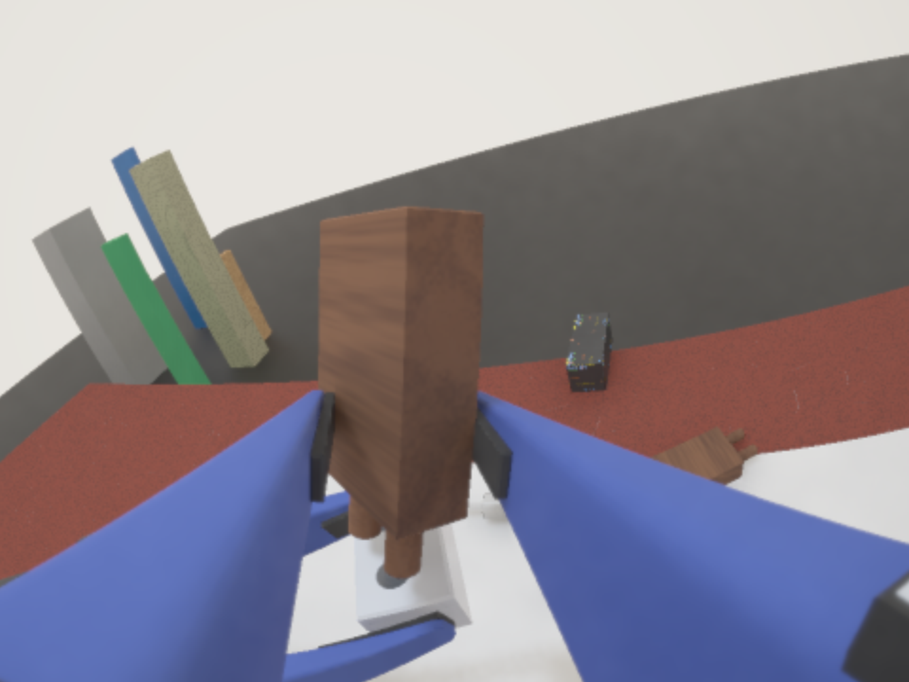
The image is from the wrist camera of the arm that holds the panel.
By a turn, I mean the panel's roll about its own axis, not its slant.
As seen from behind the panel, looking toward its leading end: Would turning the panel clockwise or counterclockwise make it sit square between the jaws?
clockwise
